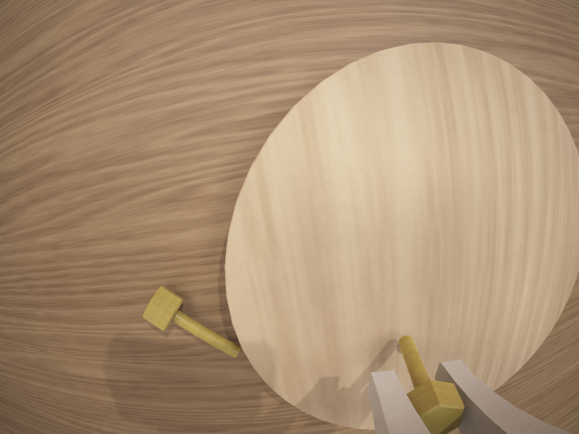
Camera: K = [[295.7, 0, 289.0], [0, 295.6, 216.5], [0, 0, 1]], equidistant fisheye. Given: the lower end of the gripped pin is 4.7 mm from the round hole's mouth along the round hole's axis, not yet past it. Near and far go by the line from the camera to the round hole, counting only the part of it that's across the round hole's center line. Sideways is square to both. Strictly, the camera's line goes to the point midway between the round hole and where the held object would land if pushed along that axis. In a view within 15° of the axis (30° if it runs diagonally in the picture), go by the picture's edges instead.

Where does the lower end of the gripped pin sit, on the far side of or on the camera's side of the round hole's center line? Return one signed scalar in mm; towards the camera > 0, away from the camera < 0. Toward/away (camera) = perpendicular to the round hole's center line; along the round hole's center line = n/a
6.4
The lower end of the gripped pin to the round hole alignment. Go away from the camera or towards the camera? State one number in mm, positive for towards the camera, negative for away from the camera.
-6.4
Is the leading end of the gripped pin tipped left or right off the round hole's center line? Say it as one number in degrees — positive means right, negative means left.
5.2
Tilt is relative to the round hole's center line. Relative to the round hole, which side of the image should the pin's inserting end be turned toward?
Left
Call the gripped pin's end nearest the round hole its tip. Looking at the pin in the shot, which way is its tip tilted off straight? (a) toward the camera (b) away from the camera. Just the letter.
b
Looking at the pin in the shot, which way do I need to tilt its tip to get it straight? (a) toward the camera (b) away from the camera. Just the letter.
a
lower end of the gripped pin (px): (405, 341)
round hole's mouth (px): (403, 347)
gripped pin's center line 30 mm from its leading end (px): (434, 416)
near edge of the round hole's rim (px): (400, 342)
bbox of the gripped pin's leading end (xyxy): [398, 335, 412, 347]
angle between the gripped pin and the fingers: 5.8°
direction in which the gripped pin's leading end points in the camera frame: [0.10, -0.20, 0.97]
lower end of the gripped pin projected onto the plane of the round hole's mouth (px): (400, 332)
